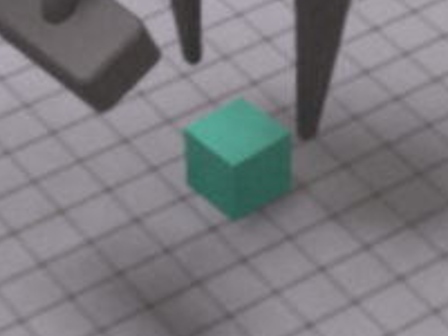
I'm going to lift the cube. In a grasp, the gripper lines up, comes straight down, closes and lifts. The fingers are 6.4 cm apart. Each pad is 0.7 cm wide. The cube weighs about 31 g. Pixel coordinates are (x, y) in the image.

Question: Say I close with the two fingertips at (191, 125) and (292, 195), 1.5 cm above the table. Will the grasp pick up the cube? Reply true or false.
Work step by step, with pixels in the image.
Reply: Way in: clear.
The fingers overlap it by 1.8 cm from their tips.
Width at the pads: 3.2 cm
Once gripped, the pads press on it head-on.
Weight: about 31 g
Center of mass: (238, 159), 0.2 cm horizontally from the middle of where it's gripped
The pads can hold that.
Answer: true
